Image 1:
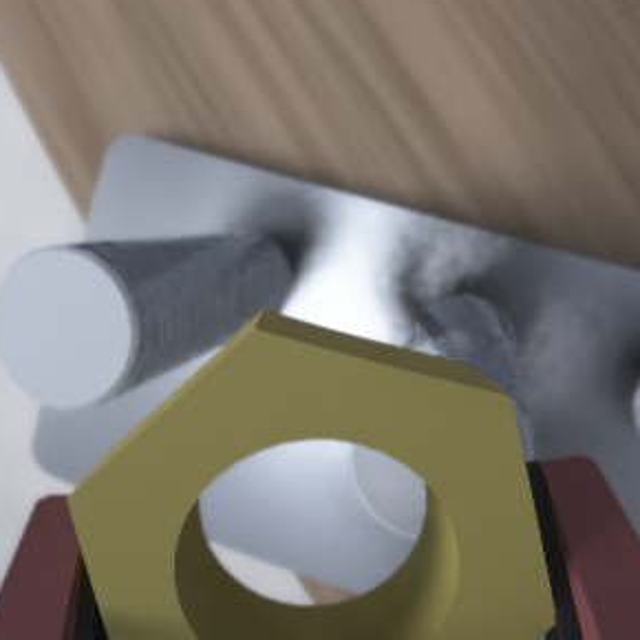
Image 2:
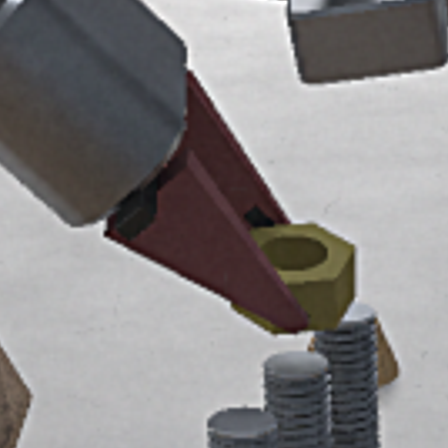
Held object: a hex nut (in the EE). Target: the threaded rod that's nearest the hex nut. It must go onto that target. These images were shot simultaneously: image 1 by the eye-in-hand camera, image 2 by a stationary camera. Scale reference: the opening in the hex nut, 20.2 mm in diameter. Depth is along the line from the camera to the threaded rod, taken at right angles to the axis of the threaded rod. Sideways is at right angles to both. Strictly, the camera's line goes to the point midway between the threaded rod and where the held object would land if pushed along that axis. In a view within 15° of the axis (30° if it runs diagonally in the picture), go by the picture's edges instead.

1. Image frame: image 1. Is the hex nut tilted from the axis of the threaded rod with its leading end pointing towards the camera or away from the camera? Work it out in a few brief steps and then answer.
If it were straight, the hex nut would be seen about 22° from end-on
It's seen about 17° from end-on
Its rear end leans 22 - 17 = 5° towards the camera, so its leading end points away from the camera
Answer: away

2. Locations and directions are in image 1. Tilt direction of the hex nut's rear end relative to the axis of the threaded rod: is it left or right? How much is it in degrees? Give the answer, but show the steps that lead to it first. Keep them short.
Leading end at [313, 504]
10 mm back along its center line: [315, 541]
If it were straight, that would be at [287, 543]
The difference has a component of 24.0 px right
At about 12.69 px/mm, that's 24.0 / 12.69 = 1.9 mm
Its rear end leans asin(1.9 / 10) = 11° that way, so its leading end points left
Answer: right, 11 degrees

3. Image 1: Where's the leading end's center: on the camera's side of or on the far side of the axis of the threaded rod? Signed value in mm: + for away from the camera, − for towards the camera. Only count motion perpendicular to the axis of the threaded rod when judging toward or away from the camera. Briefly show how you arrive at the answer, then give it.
Image 1: leading end at [313, 504], threaded rod at [440, 459]
Image 2: leading end at [294, 303], threaded rod at [296, 362]
Let g be the gap along the axis, d the offset away from image 1's camera, and s the offset to the right in image 1
s ≈ -9.6 mm
In image 1 it looks 6.2 mm out along the axis: 0.28 g + 0.94 d + 0.17 s = 6.2
In image 2 it looks 17.0 mm out along the axis: 0.93 g + 0.15 d - 0.33 s = 17.0
Solving: g = 14.2 mm, d = 4.1 mm
Answer: 4.1
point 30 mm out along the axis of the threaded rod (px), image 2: [292, 263]
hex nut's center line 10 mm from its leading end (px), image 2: [293, 273]
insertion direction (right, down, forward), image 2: [0.06, 0.97, 0.22]
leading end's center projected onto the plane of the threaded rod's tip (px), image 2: [296, 349]
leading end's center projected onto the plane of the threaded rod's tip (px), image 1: [340, 461]

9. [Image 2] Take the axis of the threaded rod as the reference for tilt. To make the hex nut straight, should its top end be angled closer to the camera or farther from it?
It should be angled farther from the camera.

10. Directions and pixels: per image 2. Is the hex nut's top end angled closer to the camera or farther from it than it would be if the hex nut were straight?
It's angled closer to the camera.
